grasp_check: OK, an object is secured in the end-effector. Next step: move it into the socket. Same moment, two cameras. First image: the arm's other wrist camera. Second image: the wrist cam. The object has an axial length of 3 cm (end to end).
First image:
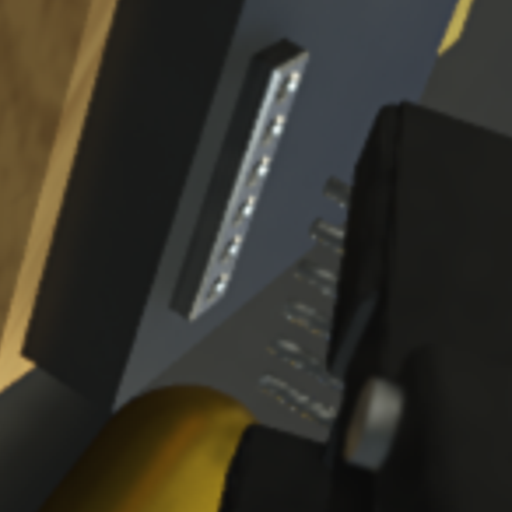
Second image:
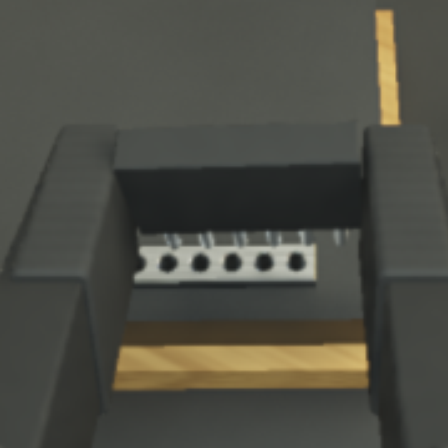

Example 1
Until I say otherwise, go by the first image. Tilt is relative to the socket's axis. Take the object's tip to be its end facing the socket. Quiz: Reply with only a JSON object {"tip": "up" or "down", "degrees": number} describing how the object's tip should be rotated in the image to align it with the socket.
{"tip": "up", "degrees": 2}

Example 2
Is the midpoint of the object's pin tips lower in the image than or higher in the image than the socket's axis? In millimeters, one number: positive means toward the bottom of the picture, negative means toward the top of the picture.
5.8

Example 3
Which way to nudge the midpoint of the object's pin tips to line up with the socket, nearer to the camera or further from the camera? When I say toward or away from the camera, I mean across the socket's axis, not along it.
nearer

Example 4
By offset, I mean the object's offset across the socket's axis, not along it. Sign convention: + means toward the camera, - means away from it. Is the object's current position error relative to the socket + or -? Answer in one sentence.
The error is -.

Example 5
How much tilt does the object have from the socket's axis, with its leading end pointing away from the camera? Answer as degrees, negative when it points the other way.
1

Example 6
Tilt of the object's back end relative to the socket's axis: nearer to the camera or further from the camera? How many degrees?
nearer, 1°
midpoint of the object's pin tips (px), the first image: (293, 285)
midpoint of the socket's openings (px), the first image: (249, 192)
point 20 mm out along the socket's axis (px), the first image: (417, 292)
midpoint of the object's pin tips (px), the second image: (257, 241)
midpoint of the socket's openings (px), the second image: (216, 262)
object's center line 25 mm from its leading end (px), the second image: (240, 162)
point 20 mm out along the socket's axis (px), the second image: (203, 205)
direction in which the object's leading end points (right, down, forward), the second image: [0.06, 0.57, 0.82]
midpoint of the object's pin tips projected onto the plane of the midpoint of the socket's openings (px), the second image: (260, 262)
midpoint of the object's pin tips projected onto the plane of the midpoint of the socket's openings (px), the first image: (229, 247)

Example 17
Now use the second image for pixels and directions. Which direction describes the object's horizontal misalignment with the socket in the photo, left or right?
Right

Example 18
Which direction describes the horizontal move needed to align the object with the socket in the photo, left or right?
Left
